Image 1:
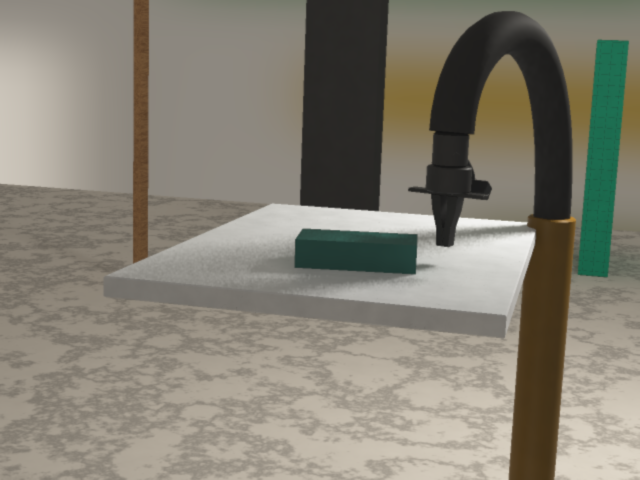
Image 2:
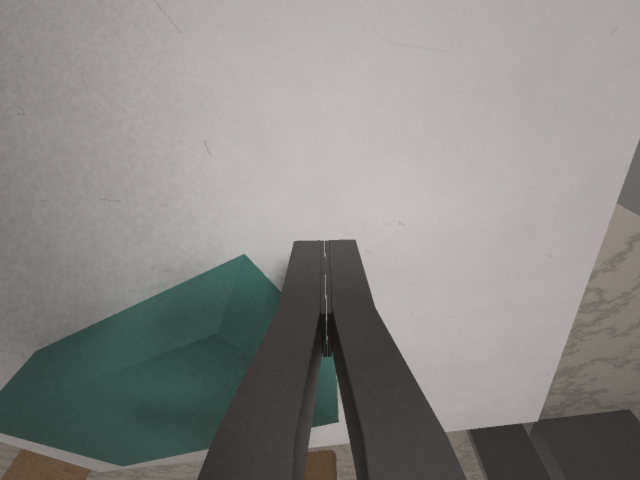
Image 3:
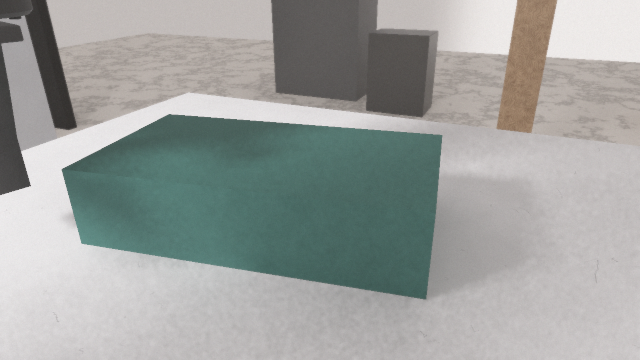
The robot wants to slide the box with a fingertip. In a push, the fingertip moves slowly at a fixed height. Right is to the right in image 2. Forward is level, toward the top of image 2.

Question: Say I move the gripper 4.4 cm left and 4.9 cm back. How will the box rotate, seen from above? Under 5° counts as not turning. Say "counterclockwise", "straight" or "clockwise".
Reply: straight

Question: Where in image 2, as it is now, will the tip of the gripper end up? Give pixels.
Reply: (229, 341)

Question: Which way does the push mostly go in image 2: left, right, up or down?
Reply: left

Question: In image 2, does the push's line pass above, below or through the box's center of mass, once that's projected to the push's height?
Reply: Through it

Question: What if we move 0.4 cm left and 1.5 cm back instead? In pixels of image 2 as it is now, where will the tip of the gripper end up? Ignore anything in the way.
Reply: (315, 291)

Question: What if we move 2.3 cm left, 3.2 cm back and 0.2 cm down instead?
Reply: (270, 315)

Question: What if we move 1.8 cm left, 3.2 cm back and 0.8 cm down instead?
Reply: (284, 303)
